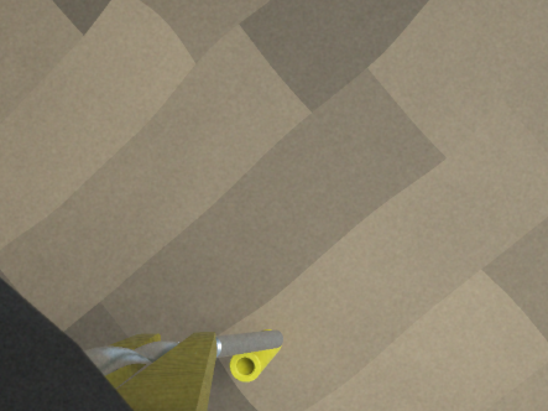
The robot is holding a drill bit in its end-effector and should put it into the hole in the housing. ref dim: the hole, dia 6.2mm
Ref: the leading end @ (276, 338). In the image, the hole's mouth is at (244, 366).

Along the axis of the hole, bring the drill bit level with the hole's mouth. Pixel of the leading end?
(278, 337)
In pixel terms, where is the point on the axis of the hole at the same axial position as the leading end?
(242, 368)
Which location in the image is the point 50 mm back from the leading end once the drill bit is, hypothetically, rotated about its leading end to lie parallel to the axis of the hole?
(221, 397)
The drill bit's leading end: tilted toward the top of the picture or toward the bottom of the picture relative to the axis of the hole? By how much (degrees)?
Down, 9 degrees
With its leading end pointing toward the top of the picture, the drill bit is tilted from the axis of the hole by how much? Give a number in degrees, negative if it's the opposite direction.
-9
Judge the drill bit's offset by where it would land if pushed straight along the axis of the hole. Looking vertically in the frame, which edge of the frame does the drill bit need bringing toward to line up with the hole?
The bottom edge
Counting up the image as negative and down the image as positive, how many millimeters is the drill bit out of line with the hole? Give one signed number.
-10 mm
